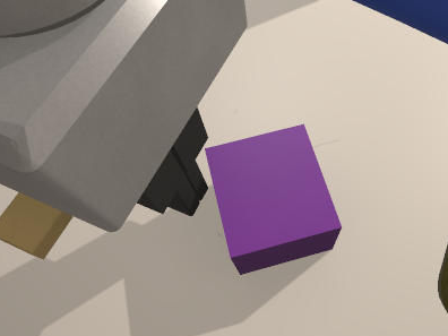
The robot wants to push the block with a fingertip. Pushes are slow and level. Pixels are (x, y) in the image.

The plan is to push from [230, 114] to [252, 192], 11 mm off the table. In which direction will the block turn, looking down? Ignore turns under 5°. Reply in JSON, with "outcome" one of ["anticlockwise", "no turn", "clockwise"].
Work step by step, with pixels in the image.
In the image, it goes mostly down.
The center of mass is at [271, 201]. Projected to the push's height, it's at [271, 206].
The push's line passes left of the center of mass.
Pushing down, left of the center of mass, turns it counterclockwise.
Answer: {"outcome": "anticlockwise"}
